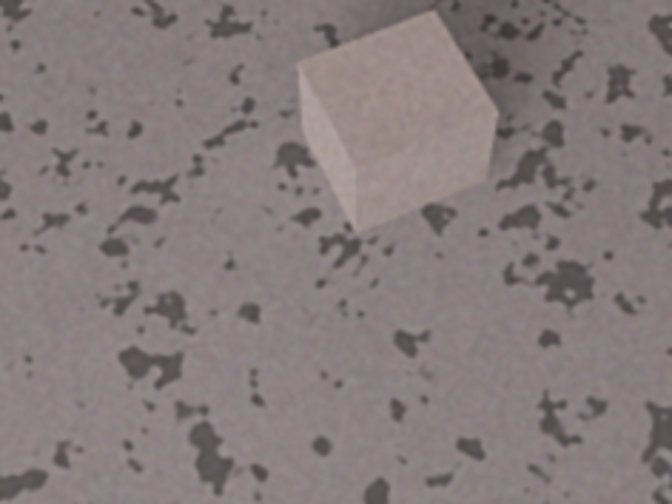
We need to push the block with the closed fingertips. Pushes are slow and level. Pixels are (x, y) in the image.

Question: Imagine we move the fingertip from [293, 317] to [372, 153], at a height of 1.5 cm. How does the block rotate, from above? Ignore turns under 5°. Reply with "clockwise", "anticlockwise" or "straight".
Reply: straight
